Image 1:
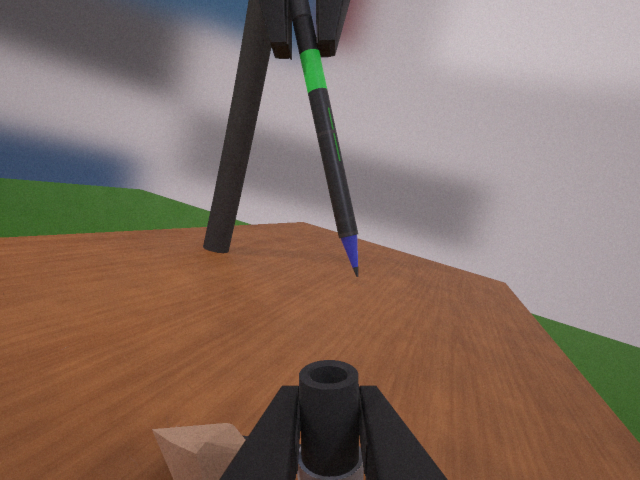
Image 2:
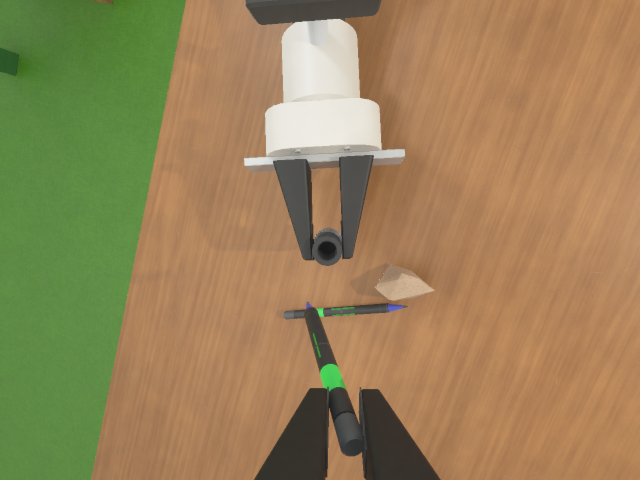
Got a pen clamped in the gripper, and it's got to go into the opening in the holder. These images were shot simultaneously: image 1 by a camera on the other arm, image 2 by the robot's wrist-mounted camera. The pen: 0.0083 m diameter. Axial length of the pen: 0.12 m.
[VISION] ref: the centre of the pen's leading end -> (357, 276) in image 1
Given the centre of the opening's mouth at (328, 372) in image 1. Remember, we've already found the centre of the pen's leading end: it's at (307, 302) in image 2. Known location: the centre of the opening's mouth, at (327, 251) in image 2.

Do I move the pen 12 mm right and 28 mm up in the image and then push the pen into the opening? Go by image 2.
No. Swing the pen's tail end 11° left and 6° up in the image, pivoting on its leading end. Then make that move, and guide it straight in.
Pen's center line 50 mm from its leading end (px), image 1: (332, 159)
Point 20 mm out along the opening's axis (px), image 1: (327, 317)
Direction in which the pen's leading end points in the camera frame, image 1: [0.21, 0.98, 0.01]
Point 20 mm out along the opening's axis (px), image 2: (326, 255)
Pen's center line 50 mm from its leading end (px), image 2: (319, 340)
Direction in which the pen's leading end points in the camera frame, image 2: [-0.15, -0.22, 0.96]
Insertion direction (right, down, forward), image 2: [0.04, -0.11, 0.99]
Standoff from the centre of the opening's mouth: 28 mm
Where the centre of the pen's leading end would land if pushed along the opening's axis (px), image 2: (310, 291)
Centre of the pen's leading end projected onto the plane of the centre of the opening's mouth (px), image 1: (357, 340)
